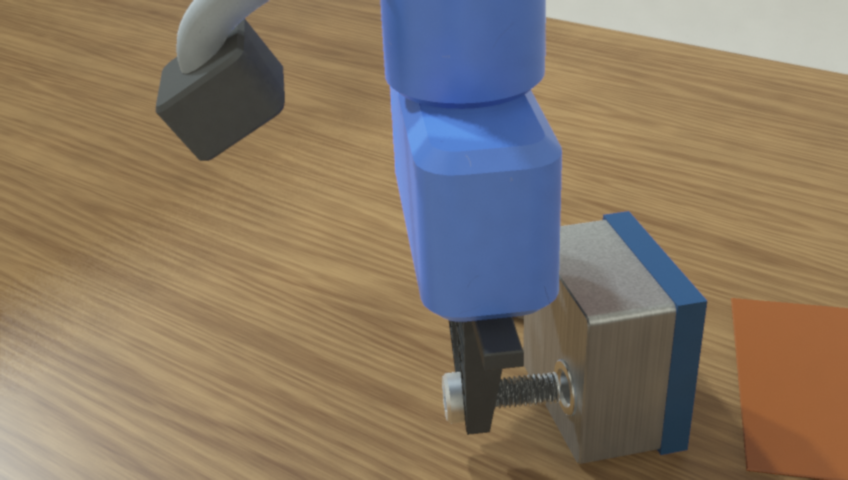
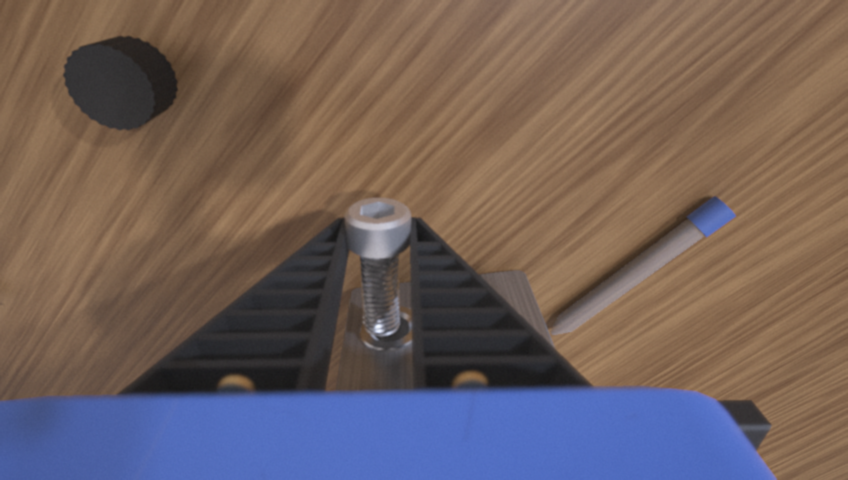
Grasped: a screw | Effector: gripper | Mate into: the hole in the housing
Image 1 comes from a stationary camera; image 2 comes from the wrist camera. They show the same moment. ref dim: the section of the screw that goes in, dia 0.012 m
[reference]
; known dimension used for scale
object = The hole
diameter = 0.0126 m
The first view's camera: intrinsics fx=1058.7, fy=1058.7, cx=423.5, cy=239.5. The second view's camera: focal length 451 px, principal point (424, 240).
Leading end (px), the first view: (556, 387)
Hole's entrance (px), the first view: (563, 387)
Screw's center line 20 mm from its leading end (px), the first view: (504, 392)
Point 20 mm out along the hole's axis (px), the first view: (512, 396)
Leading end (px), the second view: (381, 324)
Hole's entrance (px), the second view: (390, 326)
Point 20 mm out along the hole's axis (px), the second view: (381, 278)
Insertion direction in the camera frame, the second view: [0.11, 0.84, 0.53]
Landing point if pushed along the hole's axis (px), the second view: (383, 333)
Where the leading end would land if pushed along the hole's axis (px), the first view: (566, 385)
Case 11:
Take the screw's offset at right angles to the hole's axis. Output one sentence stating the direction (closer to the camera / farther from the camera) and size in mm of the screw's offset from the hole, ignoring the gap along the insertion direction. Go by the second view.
The screw is 3 mm closer to the camera.
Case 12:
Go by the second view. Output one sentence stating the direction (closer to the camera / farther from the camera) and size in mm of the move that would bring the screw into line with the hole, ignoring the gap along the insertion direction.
Move it 3 mm farther from the camera.
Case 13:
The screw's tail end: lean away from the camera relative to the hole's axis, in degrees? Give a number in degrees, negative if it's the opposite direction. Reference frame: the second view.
0
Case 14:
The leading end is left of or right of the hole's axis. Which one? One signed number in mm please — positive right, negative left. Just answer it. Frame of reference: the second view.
-3
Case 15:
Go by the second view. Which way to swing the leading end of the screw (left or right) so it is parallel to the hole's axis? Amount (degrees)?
7° right
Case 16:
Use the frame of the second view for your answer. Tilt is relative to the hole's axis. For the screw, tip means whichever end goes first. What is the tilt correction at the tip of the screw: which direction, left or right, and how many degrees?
Right, 7°
